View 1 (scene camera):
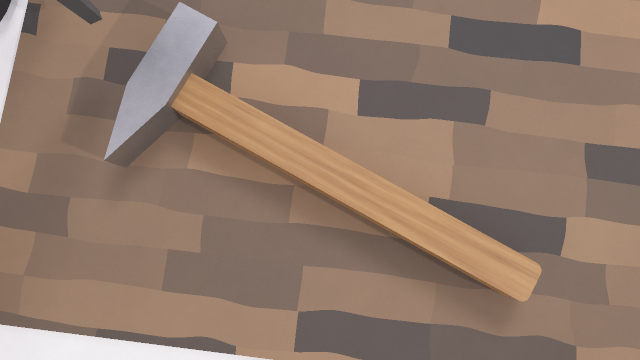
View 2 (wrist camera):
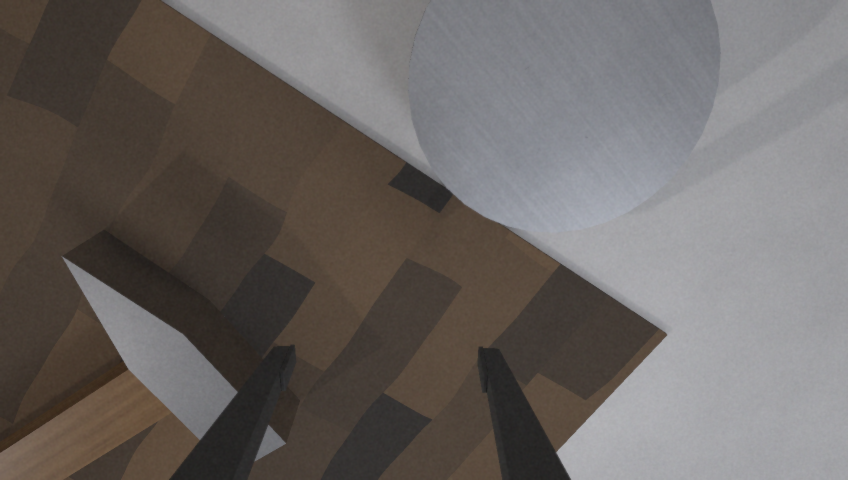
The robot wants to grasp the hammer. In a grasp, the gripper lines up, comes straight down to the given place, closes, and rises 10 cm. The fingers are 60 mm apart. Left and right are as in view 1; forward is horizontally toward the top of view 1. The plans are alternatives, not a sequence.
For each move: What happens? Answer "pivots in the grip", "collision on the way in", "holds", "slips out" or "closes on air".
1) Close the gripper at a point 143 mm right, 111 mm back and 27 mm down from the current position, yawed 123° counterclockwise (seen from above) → pivots in the grip
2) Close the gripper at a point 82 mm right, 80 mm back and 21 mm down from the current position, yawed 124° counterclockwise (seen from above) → holds
